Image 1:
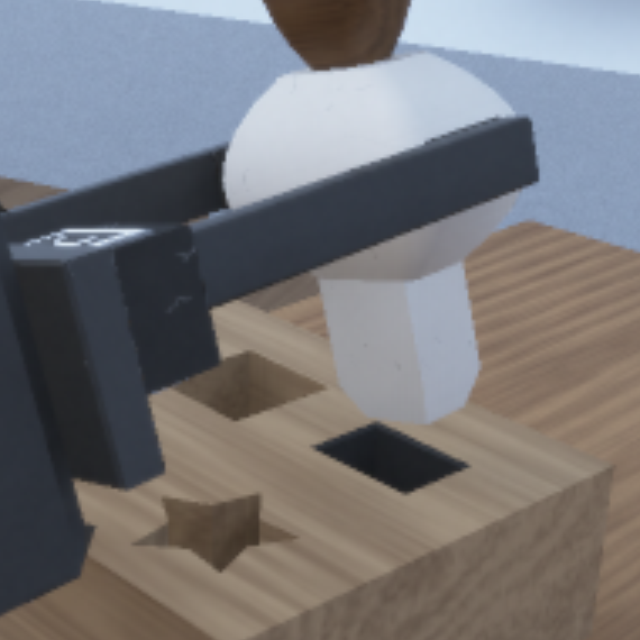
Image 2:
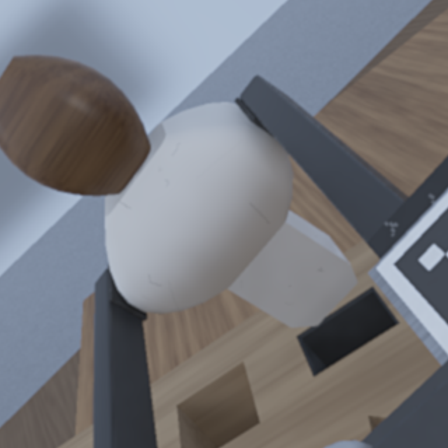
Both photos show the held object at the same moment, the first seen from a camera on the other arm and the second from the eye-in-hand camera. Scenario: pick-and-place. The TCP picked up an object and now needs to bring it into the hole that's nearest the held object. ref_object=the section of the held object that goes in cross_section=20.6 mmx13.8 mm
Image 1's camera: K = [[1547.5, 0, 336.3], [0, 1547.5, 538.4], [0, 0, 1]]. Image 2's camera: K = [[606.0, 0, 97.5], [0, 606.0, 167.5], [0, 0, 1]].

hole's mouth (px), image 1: (390, 456)
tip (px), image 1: (415, 411)
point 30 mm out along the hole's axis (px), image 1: (399, 294)
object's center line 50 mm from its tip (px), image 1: (361, 117)
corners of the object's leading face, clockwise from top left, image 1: (367, 417), (405, 398), (464, 405), (426, 425)
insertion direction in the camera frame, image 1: [-0.03, 0.87, 0.50]
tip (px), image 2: (330, 293)
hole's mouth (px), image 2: (344, 330)
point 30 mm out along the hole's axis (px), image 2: (269, 245)
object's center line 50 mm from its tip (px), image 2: (164, 188)
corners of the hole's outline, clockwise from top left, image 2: (299, 336), (371, 289), (395, 323), (315, 373)
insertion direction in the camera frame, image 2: [0.66, 0.72, 0.21]
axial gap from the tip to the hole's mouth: 9.0 mm
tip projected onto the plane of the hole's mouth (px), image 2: (351, 317)
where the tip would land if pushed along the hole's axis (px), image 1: (412, 458)

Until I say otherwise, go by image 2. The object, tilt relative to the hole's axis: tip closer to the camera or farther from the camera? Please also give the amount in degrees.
farther, 2 degrees

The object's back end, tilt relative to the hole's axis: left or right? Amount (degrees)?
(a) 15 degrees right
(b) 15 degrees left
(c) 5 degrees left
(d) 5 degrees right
b

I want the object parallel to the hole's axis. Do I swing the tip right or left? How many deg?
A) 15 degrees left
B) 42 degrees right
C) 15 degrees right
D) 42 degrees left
A

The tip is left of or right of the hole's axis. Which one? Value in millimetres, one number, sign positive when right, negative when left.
3.3

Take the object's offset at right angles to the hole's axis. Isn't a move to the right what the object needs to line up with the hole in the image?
No

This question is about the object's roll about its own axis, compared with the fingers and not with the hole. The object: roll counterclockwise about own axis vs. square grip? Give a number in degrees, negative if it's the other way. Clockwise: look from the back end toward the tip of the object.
0

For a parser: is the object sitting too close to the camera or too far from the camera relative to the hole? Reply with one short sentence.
It is too far from the camera.

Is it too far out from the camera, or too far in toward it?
Too far out from the camera, 2.0 mm.

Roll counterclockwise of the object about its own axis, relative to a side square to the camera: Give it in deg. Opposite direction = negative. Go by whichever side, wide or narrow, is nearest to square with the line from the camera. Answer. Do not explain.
-16

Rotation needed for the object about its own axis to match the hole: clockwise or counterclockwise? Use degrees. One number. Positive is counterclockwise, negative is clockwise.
-1
